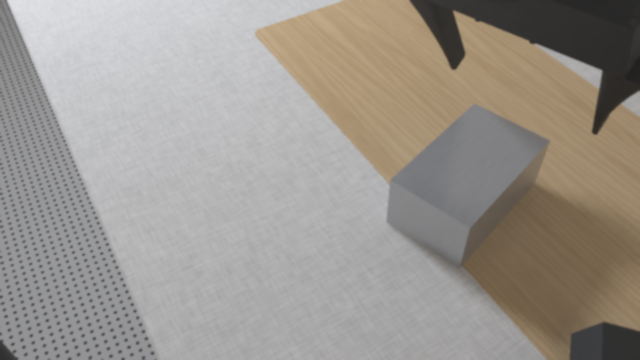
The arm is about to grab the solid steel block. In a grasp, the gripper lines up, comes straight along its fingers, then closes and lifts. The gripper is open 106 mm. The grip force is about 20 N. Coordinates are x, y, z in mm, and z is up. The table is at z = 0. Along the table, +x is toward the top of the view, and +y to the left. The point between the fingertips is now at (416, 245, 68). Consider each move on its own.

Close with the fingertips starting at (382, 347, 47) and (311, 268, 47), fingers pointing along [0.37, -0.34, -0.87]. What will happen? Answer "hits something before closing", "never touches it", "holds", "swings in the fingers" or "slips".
slips

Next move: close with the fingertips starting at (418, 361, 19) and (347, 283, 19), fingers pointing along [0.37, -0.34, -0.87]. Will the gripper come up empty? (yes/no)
yes
